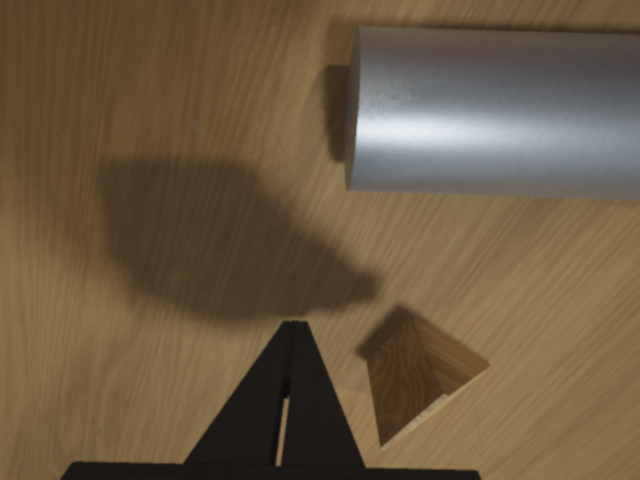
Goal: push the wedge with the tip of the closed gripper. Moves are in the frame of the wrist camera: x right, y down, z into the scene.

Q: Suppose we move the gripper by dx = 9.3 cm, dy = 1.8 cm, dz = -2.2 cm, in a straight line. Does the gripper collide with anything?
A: Yes

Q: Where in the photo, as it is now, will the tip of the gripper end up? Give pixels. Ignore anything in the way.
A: (583, 404)

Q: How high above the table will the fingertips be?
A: 3.6 cm
